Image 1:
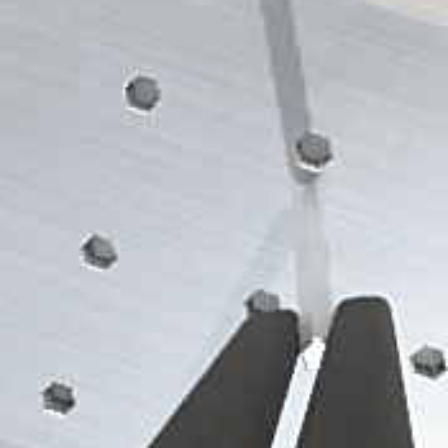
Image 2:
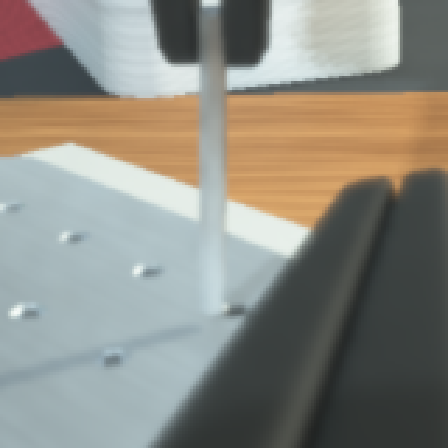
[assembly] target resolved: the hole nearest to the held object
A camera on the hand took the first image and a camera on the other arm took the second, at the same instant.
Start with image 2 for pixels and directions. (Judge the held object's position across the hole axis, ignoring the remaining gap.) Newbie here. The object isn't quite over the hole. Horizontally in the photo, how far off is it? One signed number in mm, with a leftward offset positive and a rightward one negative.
+2.9 mm
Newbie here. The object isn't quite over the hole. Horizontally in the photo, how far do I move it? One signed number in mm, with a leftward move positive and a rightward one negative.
-2.9 mm
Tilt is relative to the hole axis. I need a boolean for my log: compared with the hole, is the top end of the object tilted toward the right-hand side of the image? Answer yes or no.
yes
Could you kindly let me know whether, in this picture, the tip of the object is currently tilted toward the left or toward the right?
The tip is tilted toward the left.
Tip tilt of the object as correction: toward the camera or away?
As correction, the tip should be tilted 8° toward the camera.
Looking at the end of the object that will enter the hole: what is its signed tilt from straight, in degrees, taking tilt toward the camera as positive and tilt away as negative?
-8°
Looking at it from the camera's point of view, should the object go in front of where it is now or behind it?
behind
